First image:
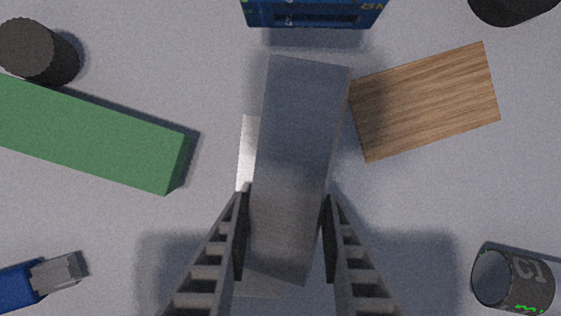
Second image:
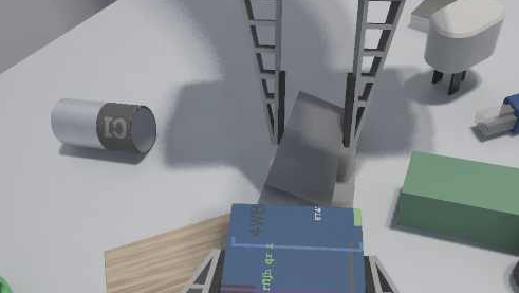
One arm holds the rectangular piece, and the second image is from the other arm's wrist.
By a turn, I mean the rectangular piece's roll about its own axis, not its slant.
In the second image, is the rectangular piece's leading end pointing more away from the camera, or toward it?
Toward

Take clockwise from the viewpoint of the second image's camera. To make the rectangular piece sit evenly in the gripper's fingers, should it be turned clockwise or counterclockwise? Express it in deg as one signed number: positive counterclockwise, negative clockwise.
18
